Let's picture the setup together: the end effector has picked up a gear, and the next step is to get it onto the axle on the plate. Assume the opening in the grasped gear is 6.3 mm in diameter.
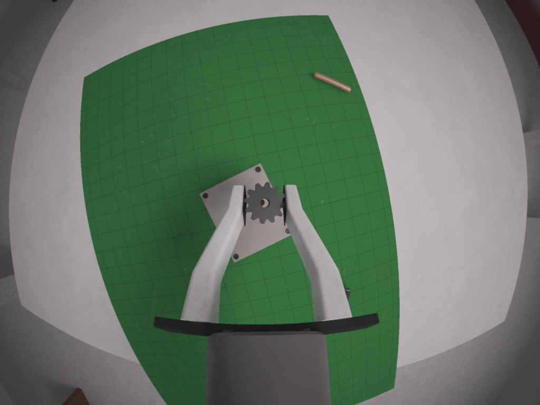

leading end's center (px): [263, 203]
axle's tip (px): [261, 202]
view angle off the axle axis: 1.1 degrees
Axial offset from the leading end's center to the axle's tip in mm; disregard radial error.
Hard to tell when looking along the axis: about 6 to 25 mm. A look from the side would settle it.
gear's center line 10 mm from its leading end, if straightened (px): [264, 203]
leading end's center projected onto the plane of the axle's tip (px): [263, 202]
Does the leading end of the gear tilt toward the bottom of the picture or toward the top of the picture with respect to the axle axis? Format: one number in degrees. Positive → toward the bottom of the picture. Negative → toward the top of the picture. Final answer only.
1.2
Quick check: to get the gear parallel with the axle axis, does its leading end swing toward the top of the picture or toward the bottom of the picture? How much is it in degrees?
up, 1.2 degrees
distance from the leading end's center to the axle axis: 1.5 mm
